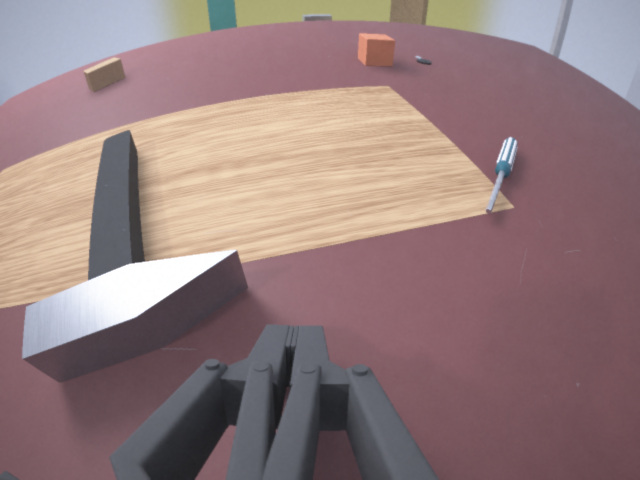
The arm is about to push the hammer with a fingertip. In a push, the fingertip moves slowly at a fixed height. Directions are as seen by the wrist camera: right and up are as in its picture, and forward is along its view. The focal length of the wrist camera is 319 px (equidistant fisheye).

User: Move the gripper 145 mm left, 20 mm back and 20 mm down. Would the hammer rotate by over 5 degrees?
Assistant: Yes
